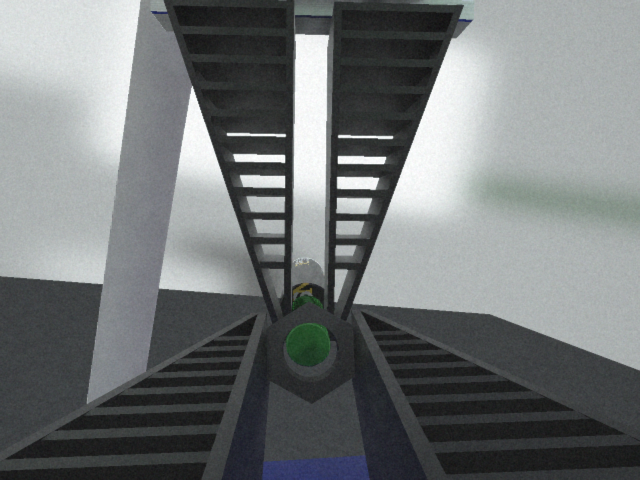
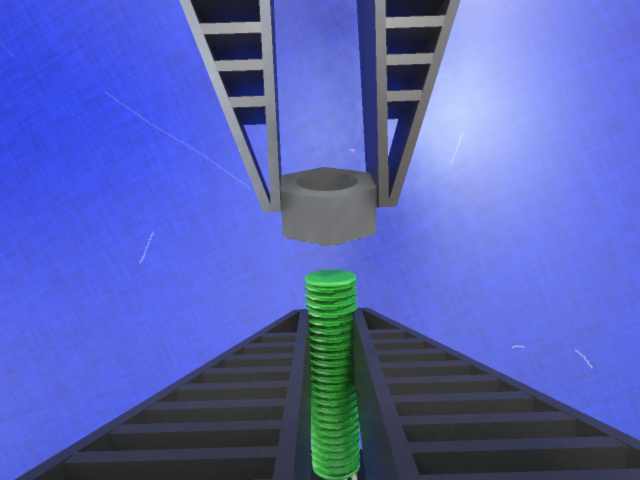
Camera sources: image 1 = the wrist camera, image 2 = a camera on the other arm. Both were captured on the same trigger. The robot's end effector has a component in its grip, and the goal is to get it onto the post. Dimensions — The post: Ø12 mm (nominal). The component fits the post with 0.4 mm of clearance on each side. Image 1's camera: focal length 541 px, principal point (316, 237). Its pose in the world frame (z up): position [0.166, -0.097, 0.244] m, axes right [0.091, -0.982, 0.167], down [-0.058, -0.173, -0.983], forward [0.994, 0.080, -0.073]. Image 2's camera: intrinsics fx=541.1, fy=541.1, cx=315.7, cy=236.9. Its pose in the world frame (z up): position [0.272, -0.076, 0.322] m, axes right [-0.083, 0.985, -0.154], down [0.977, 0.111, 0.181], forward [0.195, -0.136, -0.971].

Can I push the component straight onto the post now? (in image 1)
No. Swing the component's rear end 11 deg toward the bottom of the picture, pivoting on its leading end. Move the component 2 mm toward the bottom of the picture. Then push it straight on.
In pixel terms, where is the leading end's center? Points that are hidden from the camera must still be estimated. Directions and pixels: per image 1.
(310, 349)
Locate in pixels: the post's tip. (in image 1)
(308, 345)
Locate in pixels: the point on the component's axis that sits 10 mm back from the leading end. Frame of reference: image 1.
(310, 352)
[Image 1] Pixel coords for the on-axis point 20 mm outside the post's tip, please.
(309, 367)
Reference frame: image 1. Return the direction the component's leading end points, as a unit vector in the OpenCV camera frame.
[-0.02, 0.15, 0.99]
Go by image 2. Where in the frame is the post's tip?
(330, 275)
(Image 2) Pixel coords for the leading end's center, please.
(327, 226)
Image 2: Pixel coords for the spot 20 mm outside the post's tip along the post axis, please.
(327, 186)
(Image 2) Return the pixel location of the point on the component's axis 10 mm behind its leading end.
(327, 182)
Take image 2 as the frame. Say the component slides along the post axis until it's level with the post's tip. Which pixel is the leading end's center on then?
(329, 278)
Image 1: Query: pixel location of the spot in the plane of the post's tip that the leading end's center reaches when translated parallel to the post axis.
(309, 338)
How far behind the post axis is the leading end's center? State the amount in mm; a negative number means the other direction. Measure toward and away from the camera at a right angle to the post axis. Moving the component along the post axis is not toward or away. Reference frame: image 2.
-2
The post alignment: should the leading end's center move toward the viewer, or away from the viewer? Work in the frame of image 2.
away
